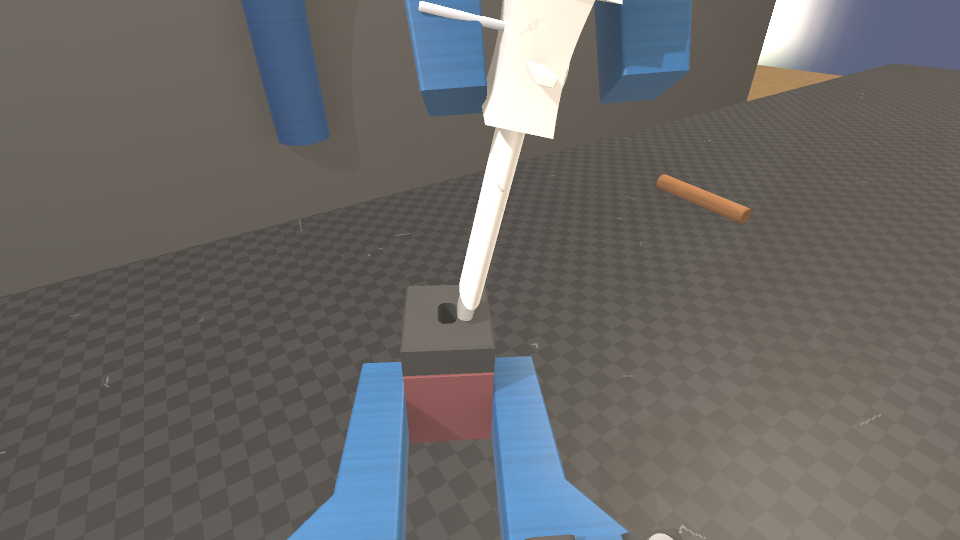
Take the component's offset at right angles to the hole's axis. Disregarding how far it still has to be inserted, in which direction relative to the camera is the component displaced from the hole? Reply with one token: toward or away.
toward

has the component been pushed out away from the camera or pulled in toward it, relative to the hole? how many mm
pulled in toward the camera, 1.0 mm

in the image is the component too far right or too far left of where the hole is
too far right

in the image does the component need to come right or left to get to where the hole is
left

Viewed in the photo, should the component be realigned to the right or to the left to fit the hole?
Left

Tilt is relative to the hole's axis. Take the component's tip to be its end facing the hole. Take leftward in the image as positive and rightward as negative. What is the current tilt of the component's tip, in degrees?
11.1°
